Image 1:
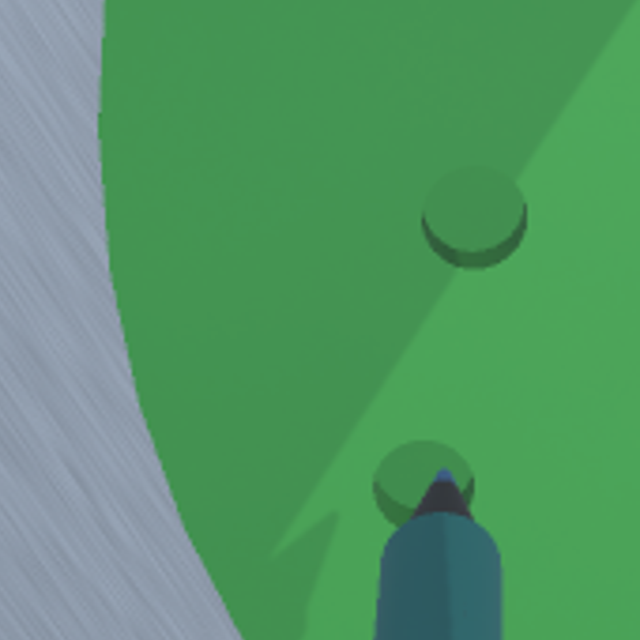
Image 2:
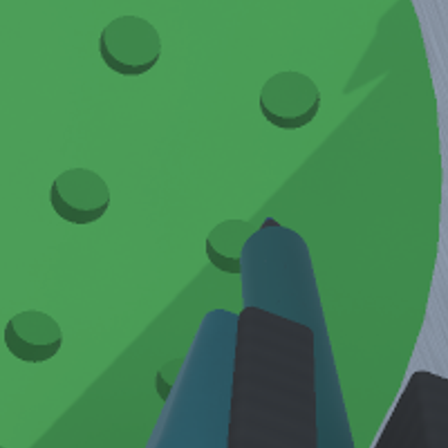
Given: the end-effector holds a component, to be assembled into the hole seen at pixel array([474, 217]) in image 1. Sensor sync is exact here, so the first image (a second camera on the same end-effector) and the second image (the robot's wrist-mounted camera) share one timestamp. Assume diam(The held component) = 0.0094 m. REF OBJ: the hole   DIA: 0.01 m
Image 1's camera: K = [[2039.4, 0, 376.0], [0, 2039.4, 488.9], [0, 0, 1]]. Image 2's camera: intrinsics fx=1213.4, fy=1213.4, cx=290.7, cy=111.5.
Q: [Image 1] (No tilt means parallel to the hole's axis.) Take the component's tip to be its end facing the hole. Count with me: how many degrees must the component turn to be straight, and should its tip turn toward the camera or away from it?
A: 4 degrees, away from the camera.

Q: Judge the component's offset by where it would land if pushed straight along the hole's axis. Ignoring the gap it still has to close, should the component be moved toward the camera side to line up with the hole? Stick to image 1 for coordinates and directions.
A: Yes

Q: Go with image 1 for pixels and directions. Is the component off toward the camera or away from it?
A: away

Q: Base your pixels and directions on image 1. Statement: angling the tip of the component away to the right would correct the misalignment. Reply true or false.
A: false

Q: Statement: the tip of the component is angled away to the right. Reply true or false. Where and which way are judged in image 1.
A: true

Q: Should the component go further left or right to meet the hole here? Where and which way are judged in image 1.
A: right
